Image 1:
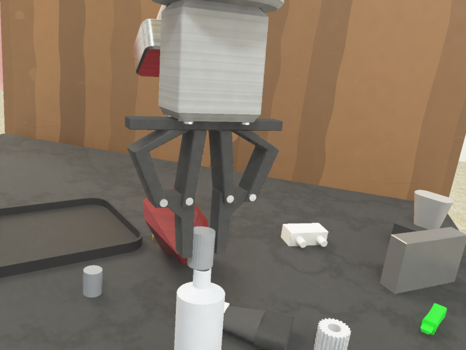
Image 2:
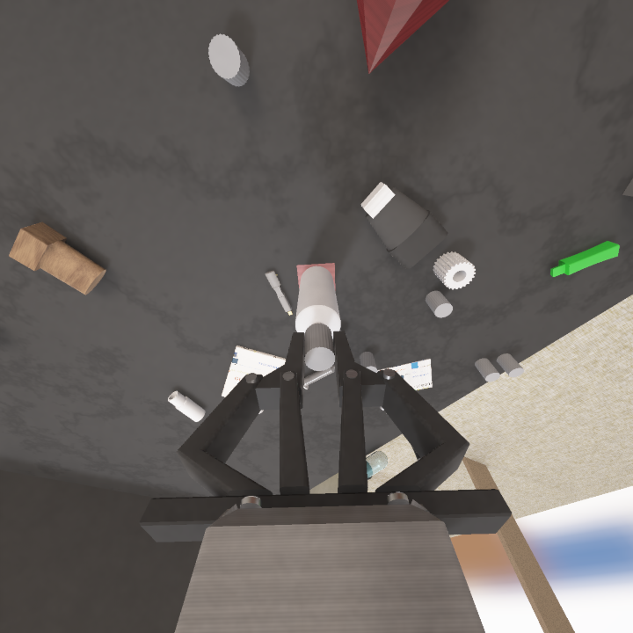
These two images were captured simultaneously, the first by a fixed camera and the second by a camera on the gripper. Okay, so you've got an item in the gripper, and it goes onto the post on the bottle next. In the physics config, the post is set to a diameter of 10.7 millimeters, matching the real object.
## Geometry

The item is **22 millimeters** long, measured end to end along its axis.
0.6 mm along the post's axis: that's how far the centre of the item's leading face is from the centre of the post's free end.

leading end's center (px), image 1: x=199, y=264
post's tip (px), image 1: x=202, y=268
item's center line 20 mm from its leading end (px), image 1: x=202, y=233
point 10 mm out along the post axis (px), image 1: x=203, y=252
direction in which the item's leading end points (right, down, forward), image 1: [-0.09, 0.97, 0.21]
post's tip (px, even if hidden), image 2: x=318, y=339
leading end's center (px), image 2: x=318, y=334
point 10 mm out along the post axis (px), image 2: x=318, y=350
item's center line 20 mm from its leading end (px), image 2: x=319, y=356
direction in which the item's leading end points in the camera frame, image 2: [-0.03, -0.51, 0.86]
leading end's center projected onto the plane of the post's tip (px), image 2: x=318, y=333
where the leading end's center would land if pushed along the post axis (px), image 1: x=199, y=265

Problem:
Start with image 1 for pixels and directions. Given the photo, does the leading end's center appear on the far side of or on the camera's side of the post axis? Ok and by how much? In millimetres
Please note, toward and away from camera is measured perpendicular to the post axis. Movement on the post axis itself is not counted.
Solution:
far side, 3.9 mm

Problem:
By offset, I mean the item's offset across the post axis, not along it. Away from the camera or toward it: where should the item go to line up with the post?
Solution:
Toward it

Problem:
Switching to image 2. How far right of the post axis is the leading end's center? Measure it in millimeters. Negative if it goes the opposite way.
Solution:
0.0

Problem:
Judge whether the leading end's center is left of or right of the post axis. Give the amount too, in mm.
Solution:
0.0 mm

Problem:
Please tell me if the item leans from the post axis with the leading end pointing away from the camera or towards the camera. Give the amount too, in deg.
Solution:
0°
